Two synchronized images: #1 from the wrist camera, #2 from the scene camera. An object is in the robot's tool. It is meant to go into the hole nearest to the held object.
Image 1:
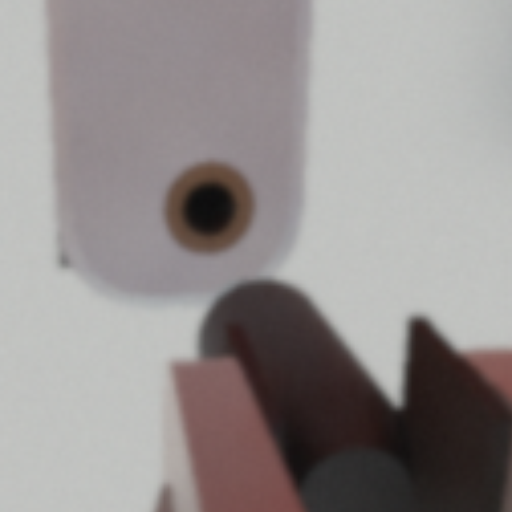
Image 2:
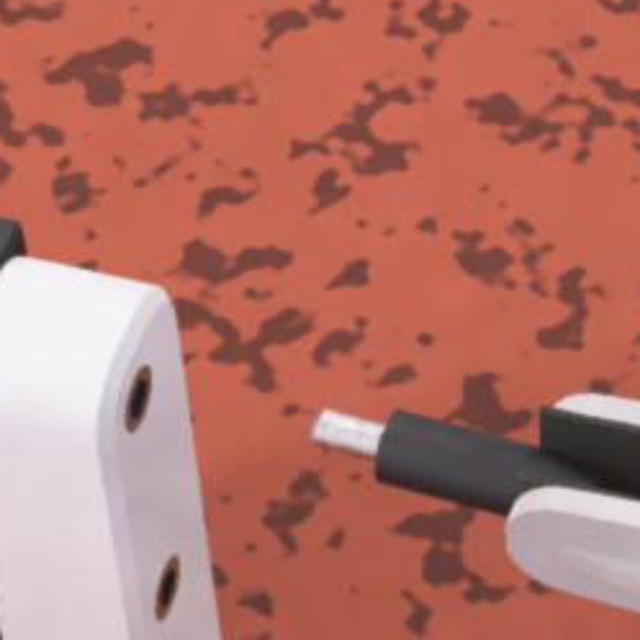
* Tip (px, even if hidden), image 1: [238, 306]
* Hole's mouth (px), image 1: [209, 208]
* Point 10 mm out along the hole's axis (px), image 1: [218, 228]
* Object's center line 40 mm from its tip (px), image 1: [344, 485]
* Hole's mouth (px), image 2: [138, 398]
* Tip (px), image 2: [316, 426]
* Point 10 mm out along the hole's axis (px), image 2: [203, 413]
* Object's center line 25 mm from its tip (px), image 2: [481, 470]
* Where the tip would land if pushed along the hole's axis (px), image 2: [136, 385]
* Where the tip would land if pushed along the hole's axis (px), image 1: [209, 237]
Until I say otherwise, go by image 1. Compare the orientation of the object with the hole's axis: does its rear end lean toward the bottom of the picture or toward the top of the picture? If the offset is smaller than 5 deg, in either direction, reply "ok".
ok
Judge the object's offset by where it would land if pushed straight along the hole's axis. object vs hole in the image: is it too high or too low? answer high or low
low
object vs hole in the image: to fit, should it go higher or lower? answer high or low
high
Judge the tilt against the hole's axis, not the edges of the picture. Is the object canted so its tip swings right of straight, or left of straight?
Left
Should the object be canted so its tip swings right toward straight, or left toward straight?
Right
